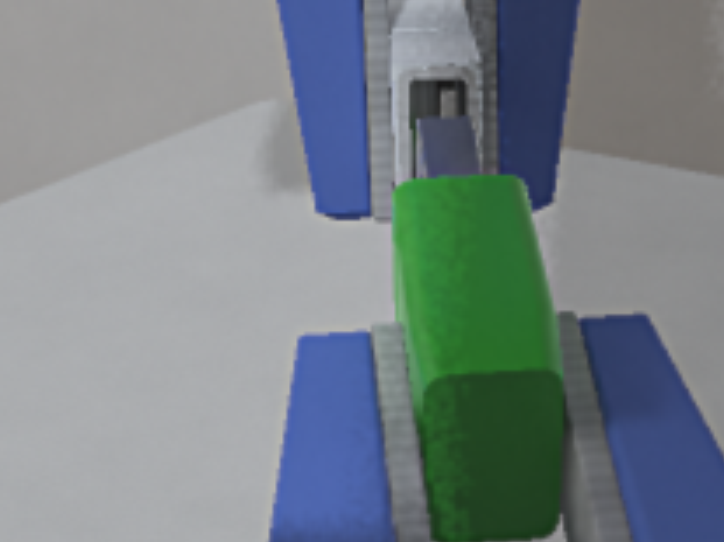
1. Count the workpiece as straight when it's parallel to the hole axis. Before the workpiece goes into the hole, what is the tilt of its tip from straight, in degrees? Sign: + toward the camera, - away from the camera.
+15°
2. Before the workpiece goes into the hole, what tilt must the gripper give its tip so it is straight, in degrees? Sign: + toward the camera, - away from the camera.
-15°
